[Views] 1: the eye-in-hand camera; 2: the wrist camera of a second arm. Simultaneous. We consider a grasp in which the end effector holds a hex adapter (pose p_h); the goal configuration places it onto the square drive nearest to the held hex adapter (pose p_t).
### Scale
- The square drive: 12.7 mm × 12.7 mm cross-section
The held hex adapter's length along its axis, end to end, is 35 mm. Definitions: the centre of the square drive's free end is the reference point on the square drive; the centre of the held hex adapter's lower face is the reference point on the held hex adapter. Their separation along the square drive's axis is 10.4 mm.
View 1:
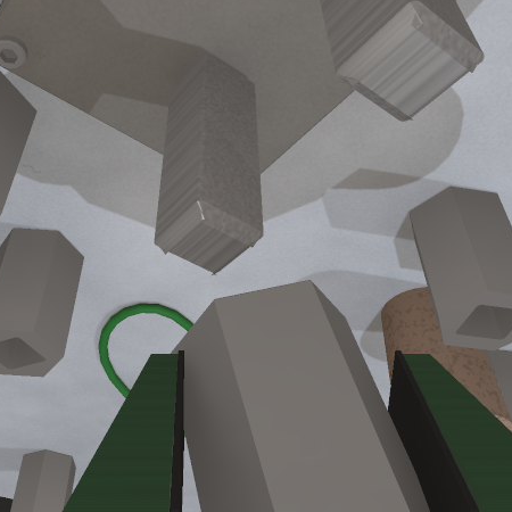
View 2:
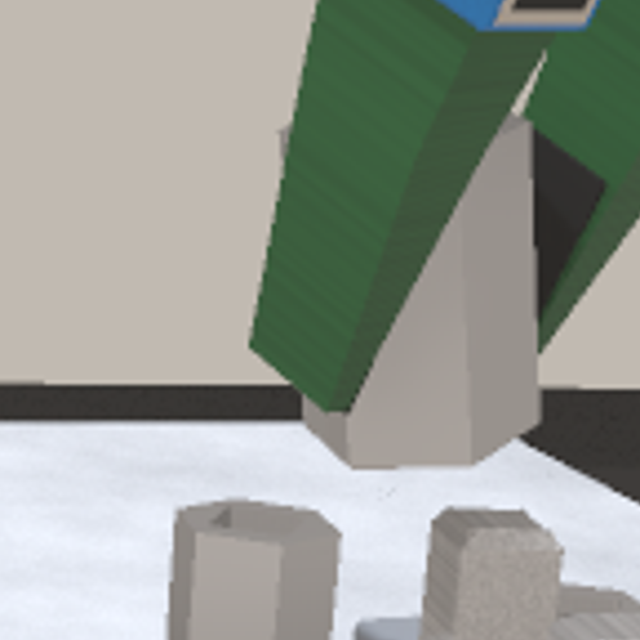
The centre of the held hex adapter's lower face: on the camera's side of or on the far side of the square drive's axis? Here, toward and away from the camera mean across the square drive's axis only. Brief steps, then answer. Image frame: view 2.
View 2: leading end at (421, 426), square drive at (498, 518)
View 1: leading end at (258, 334), square drive at (208, 248)
Let g be the gap along the axis, d the offset away from view 2's camera, and s the offset to the right in view 2
s ≈ -10.1 mm
In view 2 it looks 9.5 mm out along the axis: 0.97 g + 0.25 d = 9.5
In view 1 it looks 7.8 mm across the axis (right is positive): -0.82 d - 0.57 s = 7.8
Solving: g = 10.4 mm, d = -2.5 mm
Answer: camera's side
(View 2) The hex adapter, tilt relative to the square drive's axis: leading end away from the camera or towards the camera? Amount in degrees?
away, 12°
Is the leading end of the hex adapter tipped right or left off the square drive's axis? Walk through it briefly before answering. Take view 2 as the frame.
Leading end at (421, 426)
10 mm back along its center line: (416, 344)
If it were straight, that would be at (430, 339)
The difference has a component of 13.1 px left
At about 8.83 px/mm, that's 13.1 / 8.83 = 1.5 mm
Its back end leans asin(1.5 / 10) = 9° that way, so its leading end points right
Answer: right
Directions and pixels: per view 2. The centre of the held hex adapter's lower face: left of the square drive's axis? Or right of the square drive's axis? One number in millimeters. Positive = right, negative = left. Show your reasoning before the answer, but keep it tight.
Leading end at (421, 426), square drive at (498, 518)
Gap along the axis ≈ 10.4 mm
Pushed straight on, it lands at (411, 514)
Its miss has a component of 86.7 px left
Scale that way ≈ 8.57 px/mm
Offset = 86.7 / 8.57 = 10.1 mm
Answer: -10.1
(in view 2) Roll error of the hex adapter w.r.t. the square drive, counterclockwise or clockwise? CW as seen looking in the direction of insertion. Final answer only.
counterclockwise
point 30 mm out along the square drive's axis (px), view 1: (202, 444)
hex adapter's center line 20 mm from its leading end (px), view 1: (303, 470)
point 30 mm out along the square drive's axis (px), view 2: (529, 261)
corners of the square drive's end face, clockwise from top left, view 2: (442, 506), (525, 507), (556, 532), (470, 530)
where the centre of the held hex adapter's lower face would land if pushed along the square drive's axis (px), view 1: (255, 277)
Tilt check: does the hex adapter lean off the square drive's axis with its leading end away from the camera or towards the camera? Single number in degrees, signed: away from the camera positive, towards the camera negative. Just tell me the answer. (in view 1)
-1
